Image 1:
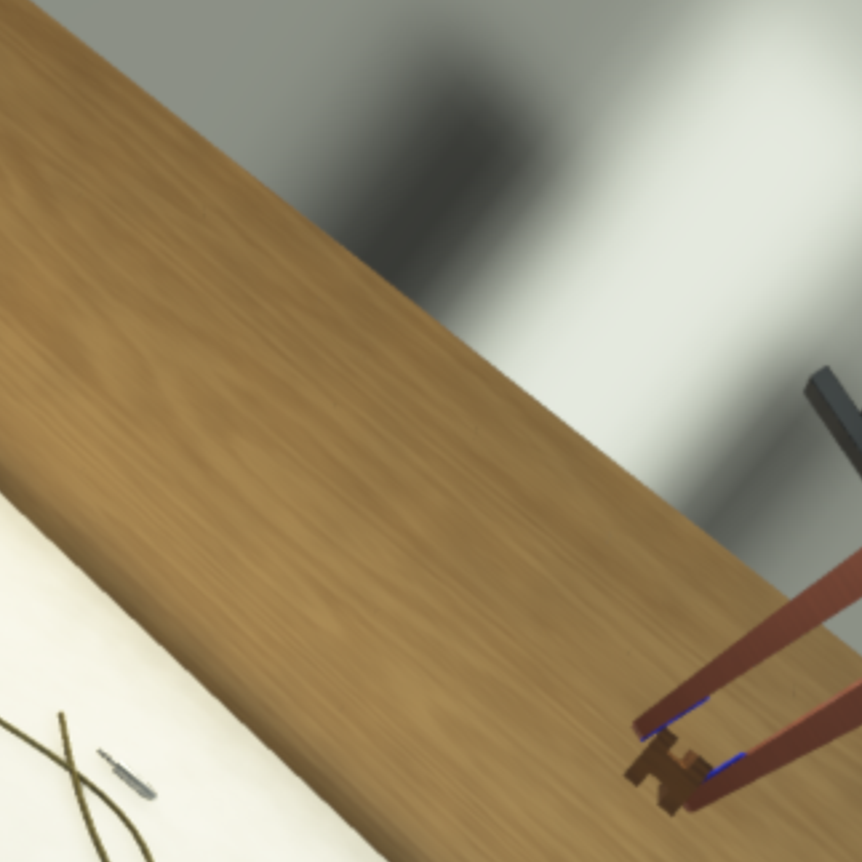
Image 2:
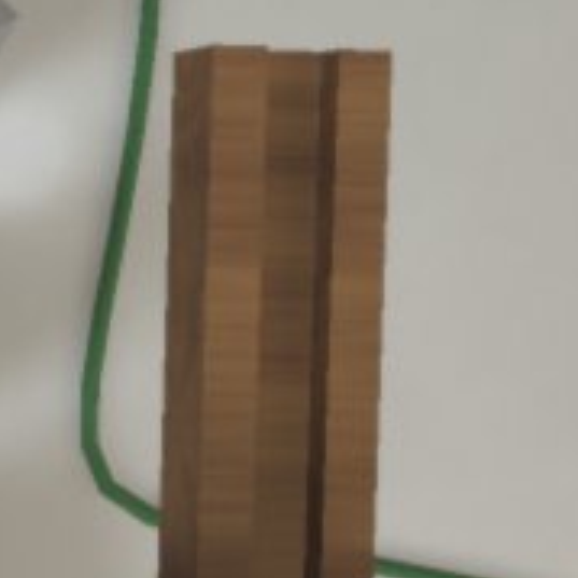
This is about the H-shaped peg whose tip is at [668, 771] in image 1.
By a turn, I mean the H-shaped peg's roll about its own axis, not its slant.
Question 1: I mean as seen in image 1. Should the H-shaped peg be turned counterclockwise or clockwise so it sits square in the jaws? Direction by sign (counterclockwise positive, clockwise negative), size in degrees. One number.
-17
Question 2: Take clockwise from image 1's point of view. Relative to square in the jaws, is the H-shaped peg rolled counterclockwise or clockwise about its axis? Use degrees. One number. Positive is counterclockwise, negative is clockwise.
+17
